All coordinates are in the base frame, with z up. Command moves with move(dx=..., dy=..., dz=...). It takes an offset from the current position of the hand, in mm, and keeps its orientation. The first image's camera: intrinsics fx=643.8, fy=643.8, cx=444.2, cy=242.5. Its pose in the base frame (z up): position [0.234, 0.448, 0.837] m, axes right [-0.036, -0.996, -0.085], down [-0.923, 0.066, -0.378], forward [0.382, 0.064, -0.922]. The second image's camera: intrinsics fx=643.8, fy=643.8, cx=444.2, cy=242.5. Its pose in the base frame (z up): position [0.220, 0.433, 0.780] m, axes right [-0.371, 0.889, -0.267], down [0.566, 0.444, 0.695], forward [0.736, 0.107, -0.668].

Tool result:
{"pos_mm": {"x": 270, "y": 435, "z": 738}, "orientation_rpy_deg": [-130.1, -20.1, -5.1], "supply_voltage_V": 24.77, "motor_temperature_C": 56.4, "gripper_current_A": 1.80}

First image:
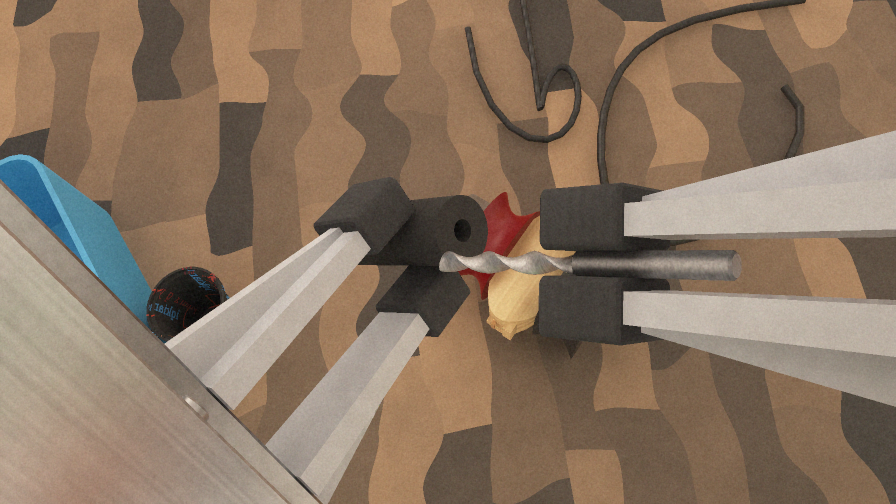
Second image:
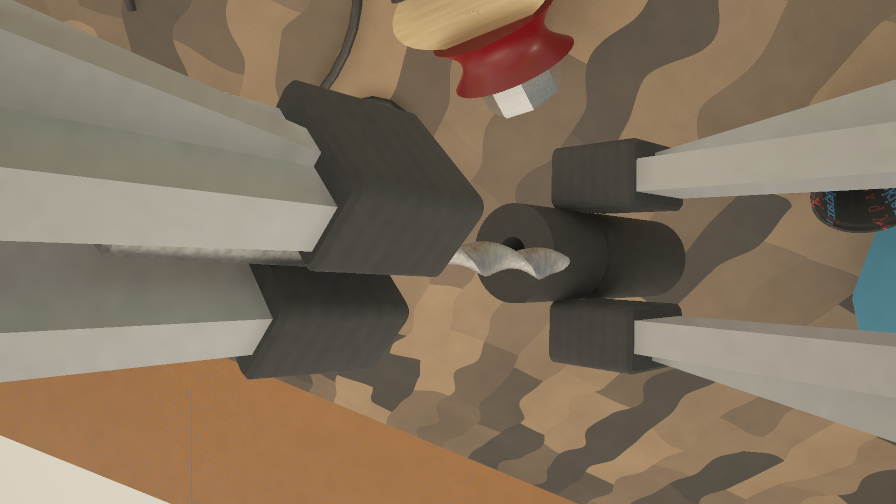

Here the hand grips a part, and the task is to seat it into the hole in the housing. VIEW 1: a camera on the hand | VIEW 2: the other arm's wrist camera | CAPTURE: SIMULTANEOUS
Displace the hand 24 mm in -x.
move(dx=-24, dy=0, dz=0)
